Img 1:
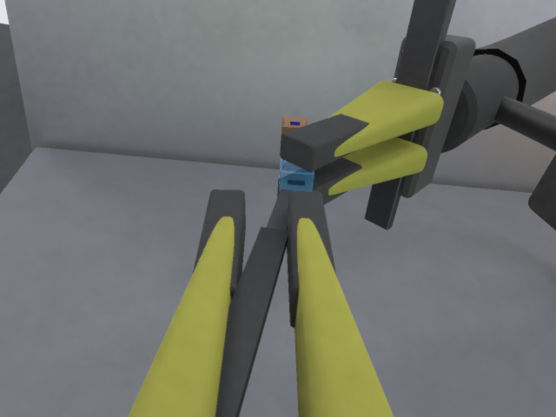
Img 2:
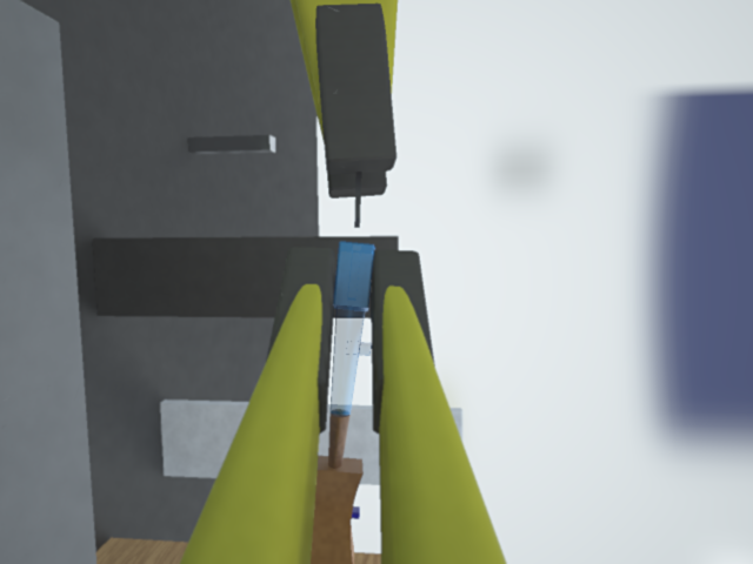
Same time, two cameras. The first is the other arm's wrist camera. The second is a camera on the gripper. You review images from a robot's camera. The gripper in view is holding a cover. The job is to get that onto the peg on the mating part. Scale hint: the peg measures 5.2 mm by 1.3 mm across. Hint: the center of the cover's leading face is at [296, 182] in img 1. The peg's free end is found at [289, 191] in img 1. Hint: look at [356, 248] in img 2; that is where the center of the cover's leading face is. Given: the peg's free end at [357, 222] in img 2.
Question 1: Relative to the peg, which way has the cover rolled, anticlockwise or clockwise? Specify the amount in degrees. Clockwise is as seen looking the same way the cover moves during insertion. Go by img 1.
0°
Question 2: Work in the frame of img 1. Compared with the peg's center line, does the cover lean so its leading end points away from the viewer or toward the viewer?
toward
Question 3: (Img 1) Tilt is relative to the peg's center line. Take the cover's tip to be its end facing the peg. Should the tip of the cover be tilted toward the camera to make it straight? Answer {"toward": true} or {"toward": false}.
{"toward": false}
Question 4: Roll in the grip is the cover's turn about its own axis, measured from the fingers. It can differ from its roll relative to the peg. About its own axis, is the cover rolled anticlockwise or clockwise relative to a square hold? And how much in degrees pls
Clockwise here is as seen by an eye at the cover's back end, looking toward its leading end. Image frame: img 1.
0°
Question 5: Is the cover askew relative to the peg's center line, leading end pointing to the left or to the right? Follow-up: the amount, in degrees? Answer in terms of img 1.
right, 8°
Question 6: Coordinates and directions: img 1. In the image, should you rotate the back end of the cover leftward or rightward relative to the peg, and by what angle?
Rightward, 8°
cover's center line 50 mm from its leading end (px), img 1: [294, 135]
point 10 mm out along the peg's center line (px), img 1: [294, 176]
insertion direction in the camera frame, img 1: [-0.19, 0.53, -0.83]
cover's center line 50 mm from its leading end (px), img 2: [331, 499]
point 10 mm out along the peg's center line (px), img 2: [356, 267]
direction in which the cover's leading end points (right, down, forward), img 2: [0.09, -0.99, 0.13]
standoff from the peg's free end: 6.2 mm
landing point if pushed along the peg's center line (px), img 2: [357, 220]
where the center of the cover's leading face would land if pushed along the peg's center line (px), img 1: [293, 192]
